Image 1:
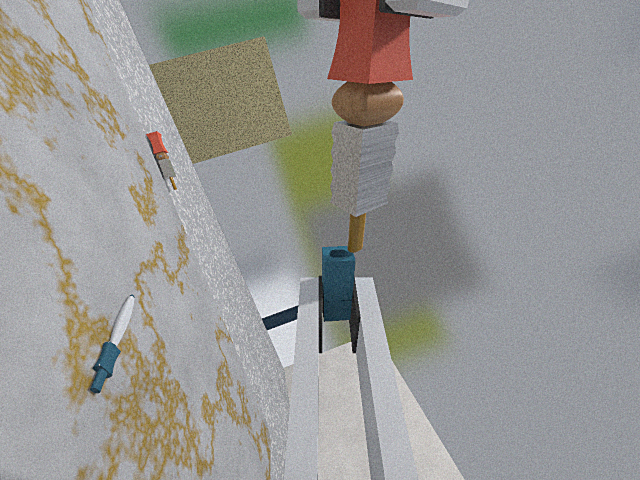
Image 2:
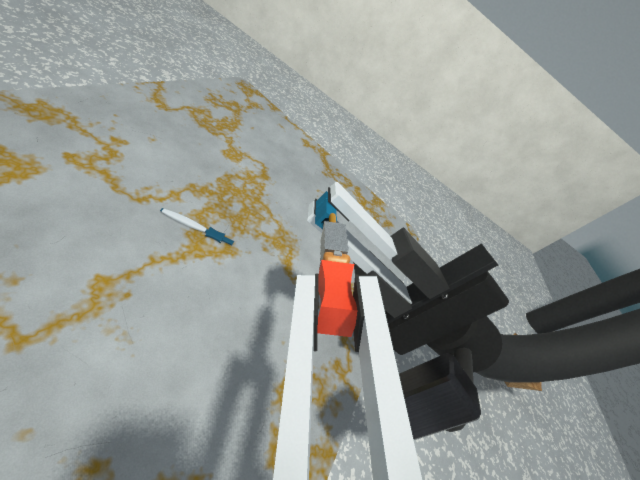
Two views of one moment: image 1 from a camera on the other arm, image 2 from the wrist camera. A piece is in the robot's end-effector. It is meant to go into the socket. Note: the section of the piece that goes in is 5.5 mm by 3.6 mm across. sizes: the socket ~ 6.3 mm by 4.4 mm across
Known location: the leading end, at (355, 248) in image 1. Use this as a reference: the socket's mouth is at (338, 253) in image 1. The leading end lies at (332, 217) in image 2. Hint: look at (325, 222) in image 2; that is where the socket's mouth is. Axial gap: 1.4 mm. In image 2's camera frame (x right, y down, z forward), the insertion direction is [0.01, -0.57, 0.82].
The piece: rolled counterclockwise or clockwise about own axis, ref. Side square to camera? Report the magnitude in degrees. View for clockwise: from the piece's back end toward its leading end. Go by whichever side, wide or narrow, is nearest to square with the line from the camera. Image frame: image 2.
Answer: Can't tell exactly from this view: probably between 21° clockwise and 8° counterclockwise. I'd look again from closer, or from another side.
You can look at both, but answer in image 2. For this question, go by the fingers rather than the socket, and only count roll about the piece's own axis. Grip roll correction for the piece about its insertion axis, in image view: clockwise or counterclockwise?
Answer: counterclockwise
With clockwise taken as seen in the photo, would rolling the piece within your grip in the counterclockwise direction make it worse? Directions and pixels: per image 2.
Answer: No
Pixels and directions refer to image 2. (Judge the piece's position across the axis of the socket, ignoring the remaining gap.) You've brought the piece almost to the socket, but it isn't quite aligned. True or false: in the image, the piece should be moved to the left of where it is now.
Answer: True
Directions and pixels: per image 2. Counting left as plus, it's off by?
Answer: -3.7 mm
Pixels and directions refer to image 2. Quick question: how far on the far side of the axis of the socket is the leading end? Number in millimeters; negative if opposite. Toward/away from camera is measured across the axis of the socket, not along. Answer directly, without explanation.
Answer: -4.1
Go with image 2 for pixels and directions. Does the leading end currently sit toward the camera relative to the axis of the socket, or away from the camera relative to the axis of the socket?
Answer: toward
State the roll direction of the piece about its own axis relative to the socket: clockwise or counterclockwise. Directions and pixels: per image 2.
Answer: counterclockwise
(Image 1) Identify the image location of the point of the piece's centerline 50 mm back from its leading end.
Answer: (370, 72)
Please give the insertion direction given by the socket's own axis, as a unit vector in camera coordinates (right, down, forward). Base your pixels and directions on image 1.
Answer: [0.00, 0.83, 0.56]
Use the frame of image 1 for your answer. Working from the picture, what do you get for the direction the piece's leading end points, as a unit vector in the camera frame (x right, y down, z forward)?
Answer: [0.00, 0.83, 0.56]
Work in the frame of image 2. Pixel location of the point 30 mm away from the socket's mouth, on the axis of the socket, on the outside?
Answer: (326, 254)
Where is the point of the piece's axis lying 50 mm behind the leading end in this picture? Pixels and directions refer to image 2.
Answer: (334, 277)
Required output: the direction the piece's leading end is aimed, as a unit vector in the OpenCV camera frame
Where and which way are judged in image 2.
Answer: [0.01, -0.57, 0.82]
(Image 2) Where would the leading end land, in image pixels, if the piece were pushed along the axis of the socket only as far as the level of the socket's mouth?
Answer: (332, 215)
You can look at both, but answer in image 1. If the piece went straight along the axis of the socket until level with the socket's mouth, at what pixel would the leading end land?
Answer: (354, 252)
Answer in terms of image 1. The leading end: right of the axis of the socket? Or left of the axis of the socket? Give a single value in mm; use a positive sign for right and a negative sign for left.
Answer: 5.4
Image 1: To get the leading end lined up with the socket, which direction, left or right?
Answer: left
